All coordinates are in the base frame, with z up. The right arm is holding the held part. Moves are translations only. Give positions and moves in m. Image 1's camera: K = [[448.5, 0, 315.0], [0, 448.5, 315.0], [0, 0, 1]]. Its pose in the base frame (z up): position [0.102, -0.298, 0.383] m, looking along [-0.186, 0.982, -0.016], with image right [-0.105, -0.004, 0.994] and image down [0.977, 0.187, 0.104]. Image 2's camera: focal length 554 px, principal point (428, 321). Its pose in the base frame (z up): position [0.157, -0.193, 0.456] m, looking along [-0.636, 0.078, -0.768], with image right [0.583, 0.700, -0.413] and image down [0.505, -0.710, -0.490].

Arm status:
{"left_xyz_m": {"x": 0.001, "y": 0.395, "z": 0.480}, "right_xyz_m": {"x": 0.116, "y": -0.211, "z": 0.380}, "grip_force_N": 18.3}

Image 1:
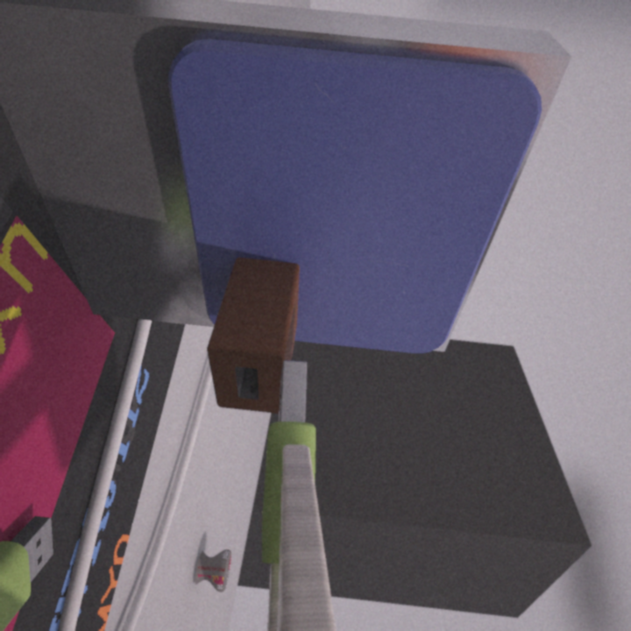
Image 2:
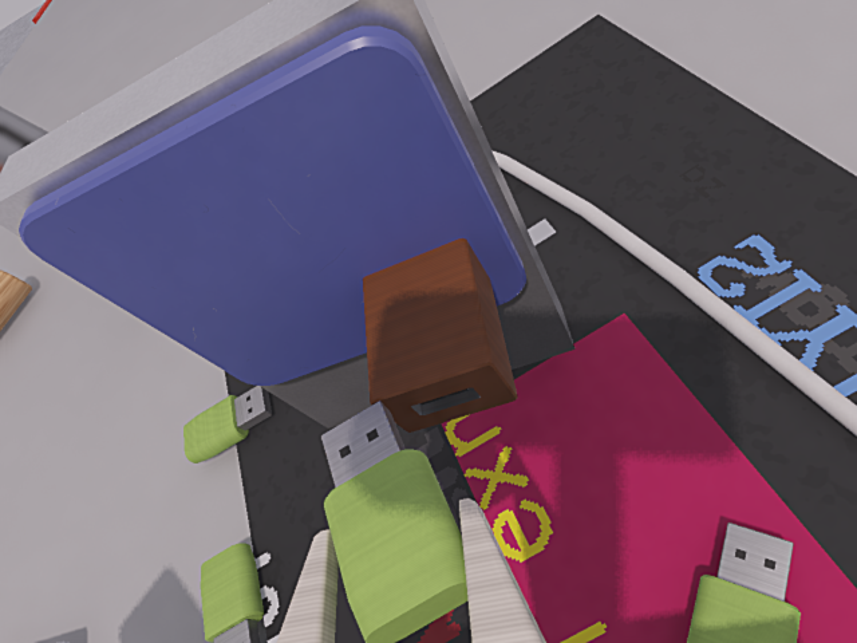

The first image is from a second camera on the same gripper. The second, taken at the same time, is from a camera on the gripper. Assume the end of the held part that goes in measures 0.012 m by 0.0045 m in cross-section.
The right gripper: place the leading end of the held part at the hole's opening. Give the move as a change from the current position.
{"x": 0.003, "y": 0.014, "z": -0.011}

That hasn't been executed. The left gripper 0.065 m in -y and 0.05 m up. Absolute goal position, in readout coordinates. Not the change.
{"x": 0.001, "y": 0.330, "z": 0.530}

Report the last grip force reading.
18.3 N
